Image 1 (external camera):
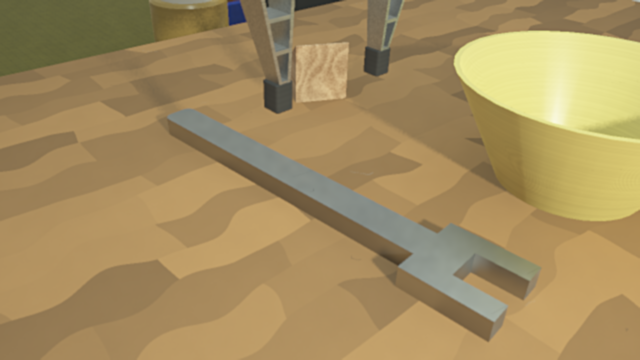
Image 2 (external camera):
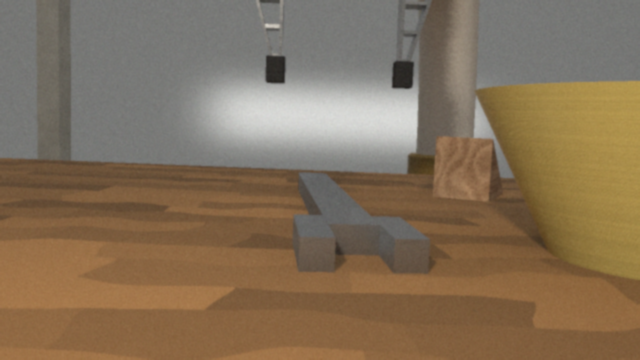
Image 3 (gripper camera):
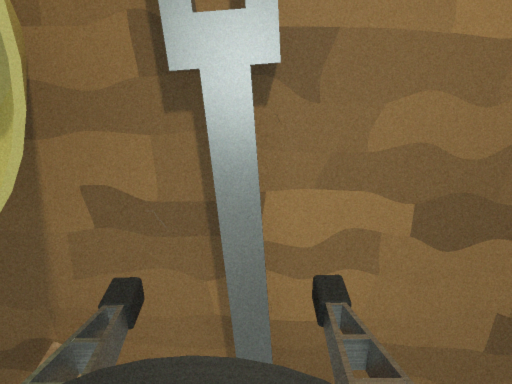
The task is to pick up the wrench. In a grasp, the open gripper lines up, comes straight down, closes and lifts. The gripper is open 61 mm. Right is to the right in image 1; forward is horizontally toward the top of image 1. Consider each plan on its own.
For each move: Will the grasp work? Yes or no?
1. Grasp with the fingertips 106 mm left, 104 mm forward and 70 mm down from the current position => No
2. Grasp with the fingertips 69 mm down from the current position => Yes
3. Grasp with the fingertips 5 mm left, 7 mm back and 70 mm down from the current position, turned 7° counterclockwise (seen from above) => Yes
